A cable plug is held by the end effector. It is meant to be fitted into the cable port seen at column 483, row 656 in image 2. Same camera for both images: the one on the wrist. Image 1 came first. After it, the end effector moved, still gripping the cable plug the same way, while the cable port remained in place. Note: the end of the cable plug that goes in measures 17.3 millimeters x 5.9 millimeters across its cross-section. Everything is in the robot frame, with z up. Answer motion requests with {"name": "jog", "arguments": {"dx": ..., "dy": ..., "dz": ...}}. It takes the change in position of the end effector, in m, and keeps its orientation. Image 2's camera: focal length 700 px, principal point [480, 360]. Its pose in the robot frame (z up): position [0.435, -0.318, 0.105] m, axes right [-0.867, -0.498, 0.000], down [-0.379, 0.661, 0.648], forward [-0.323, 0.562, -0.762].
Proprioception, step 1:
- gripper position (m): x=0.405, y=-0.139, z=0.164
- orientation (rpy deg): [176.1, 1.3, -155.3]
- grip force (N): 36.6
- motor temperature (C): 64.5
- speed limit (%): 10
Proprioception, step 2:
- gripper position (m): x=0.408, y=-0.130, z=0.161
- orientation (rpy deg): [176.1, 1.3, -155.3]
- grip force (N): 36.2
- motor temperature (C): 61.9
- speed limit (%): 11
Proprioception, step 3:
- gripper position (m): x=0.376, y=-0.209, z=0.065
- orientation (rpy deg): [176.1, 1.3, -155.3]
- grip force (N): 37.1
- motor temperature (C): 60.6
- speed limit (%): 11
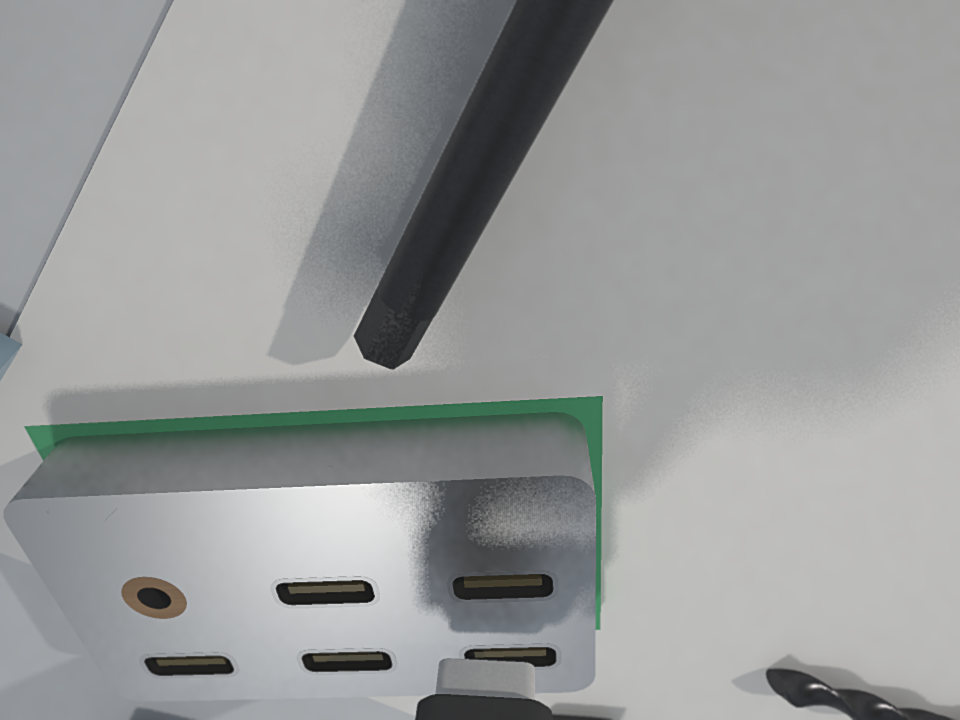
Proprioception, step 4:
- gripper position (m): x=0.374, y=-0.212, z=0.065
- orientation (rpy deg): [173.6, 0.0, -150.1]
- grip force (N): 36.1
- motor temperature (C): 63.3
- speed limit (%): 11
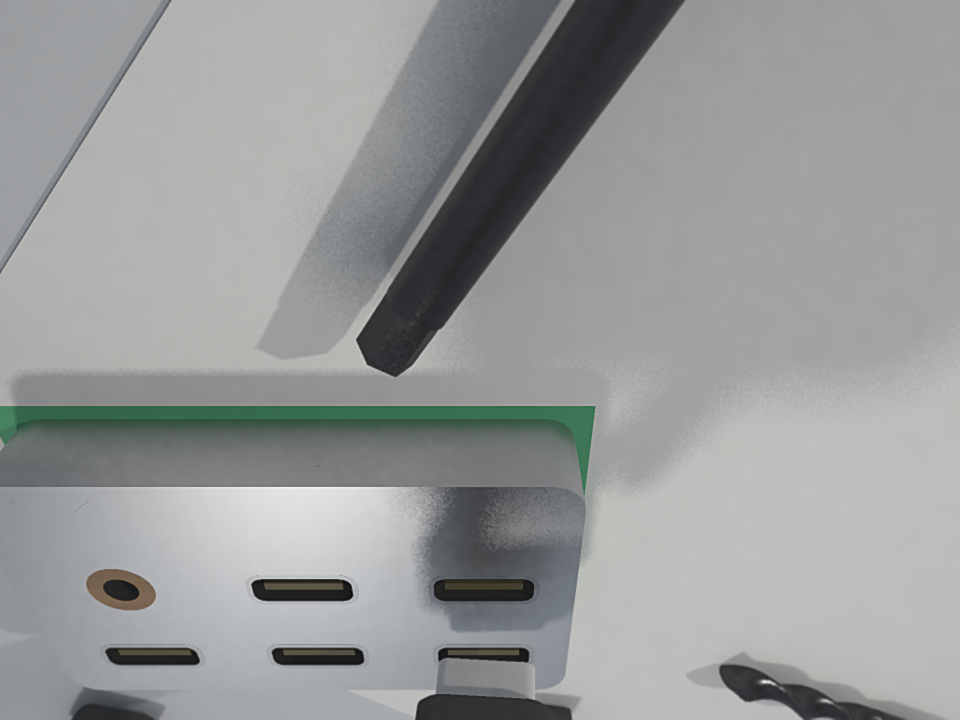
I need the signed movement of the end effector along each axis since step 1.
x=-0.031, y=-0.073, z=-0.099
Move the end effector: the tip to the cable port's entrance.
{"name": "jog", "arguments": {"dx": -0.003, "dy": 0.007, "dz": -0.006}}
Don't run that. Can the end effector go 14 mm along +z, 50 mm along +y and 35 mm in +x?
{"name": "jog", "arguments": {"dx": 0.035, "dy": 0.050, "dz": 0.014}}
